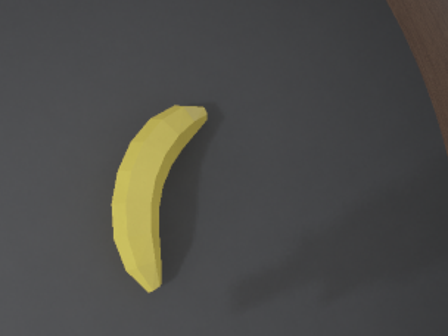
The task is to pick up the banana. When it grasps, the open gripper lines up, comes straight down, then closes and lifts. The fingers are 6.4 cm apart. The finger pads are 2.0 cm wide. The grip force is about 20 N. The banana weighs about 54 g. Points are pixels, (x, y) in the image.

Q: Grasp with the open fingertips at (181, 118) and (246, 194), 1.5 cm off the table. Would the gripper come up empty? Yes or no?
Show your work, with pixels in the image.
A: Way in: a finger hits the banana at (173, 119).
Answer: Yes
